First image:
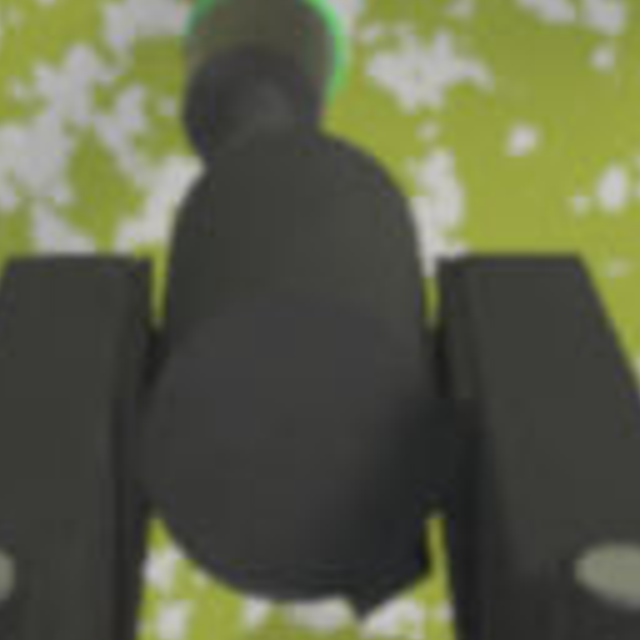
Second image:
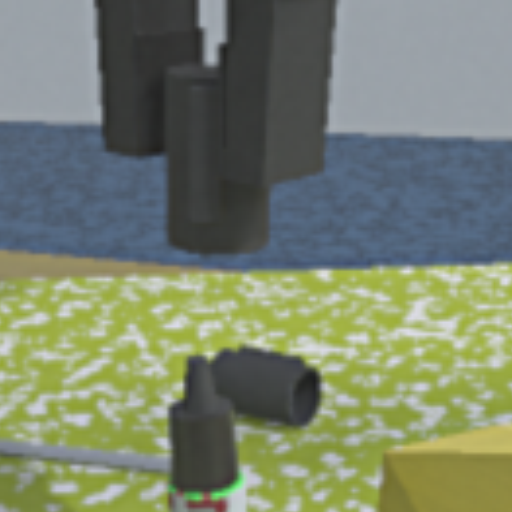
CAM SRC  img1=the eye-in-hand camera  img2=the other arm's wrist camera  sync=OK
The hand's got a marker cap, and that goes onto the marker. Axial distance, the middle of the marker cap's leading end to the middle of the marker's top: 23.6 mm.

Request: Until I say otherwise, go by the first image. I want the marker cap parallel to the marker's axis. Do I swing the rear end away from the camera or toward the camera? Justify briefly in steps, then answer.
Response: Leading end at [294, 255]
30 mm back along its center line: [295, 442]
If it were straight, that would be at [268, 464]
The difference has a component of 25.7 px toward the camera
At about 16.08 px/mm, that's 25.7 / 16.08 = 1.6 mm
Its rear end leans asin(1.6 / 30) = 3° that way, so its leading end points away from the camera
Answer: Away
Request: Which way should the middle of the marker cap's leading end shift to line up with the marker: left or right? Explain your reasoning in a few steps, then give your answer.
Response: Leading end at [294, 255], marker at [243, 161]
Gap along the axis ≈ 23.6 mm
Pushed straight on, it lands at [309, 134]
Its miss has a component of 61.4 px right
Scale that way ≈ 11.97 px/mm
Offset = 61.4 / 11.97 = 5.1 mm
Answer: Left
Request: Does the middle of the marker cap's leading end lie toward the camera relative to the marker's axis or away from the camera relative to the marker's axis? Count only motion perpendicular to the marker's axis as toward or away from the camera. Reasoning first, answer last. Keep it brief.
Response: The first image: leading end at [294, 255], marker at [243, 161]
The second image: leading end at [218, 241], marker at [196, 358]
Let g be the gap along the axis, d the offset away from the first image's camera, and s the offset to the right in the first image
s ≈ 5.1 mm
In the first image it looks 5.6 mm out along the axis: 0.37 g + 0.93 d - 0.03 s = 5.6
In the second image it looks 21.1 mm out along the axis: 0.93 g - 0.21 d - 0.3 s = 21.1
Solving: g = 23.6 mm, d = -3.2 mm
Answer: Toward
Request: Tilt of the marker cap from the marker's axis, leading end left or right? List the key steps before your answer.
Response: Leading end at [294, 255]
30 mm back along its center line: [295, 442]
If it were straight, that would be at [268, 464]
The difference has a component of 22.8 px right
At about 16.32 px/mm, that's 22.8 / 16.32 = 1.4 mm
Its rear end leans asin(1.4 / 30) = 3° that way, so its leading end points left
Answer: Left
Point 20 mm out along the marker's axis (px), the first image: [223, 264]
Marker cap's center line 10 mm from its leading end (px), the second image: [218, 188]
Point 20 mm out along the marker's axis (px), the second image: [189, 258]
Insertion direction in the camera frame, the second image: [0.05, 0.94, 0.34]
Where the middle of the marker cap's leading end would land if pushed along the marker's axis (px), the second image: [225, 361]
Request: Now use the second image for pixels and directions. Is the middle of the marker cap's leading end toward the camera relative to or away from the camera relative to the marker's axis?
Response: Toward
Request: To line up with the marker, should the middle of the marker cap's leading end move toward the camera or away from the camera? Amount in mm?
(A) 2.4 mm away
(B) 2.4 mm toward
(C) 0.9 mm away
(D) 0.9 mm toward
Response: A
